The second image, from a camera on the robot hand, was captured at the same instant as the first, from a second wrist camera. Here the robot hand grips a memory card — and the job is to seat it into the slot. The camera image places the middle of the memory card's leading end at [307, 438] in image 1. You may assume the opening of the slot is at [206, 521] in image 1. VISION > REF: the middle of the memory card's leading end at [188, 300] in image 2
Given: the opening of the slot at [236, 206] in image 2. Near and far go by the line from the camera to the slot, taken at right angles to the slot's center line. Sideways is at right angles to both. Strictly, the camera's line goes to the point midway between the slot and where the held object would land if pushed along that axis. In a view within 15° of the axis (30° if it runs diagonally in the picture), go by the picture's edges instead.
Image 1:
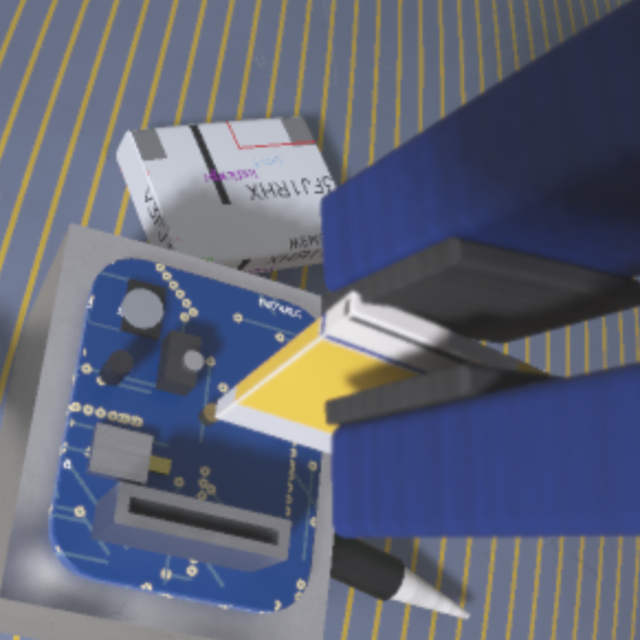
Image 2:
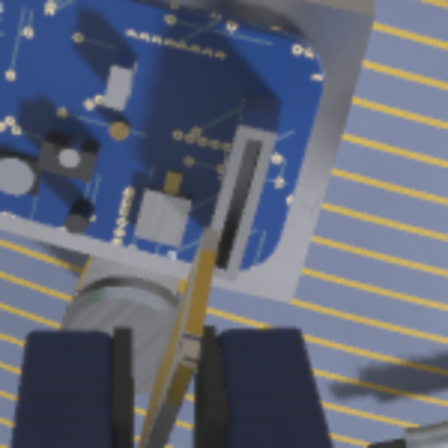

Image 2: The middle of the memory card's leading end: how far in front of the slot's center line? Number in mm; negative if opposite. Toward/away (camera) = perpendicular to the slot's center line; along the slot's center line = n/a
0
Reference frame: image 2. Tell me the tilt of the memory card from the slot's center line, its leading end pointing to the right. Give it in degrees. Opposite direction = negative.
-1.5
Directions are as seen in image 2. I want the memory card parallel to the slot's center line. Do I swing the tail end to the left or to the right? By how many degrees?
1.5° left
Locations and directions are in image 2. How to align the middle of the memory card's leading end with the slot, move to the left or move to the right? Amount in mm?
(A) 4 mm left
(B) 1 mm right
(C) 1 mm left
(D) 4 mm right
D
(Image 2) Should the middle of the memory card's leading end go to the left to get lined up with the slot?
no
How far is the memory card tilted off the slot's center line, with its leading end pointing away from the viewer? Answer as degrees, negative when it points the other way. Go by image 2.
-0.5
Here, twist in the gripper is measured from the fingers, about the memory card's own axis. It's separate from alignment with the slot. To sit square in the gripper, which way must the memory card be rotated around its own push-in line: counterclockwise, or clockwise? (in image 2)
It must be rotated counterclockwise, by 14.5 degrees.
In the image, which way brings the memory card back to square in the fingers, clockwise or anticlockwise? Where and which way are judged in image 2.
anticlockwise
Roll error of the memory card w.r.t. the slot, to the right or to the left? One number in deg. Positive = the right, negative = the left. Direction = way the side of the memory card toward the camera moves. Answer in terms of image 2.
2.8
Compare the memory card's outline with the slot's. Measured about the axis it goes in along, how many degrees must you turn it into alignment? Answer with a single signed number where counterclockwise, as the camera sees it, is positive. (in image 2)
+2.8 degrees
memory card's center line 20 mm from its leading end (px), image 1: [397, 387]
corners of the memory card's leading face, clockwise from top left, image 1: [217, 401], [392, 457], [390, 473], [214, 418]
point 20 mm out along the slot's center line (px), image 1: [262, 491]
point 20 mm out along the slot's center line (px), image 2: [224, 266]
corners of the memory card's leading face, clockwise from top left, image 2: [204, 226], [220, 231], [172, 368], [157, 364]
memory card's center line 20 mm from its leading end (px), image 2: [170, 382]
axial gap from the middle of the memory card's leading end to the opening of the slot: 32 mm
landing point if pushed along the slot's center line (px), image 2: [213, 199]
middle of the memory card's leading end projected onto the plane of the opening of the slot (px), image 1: [210, 497]
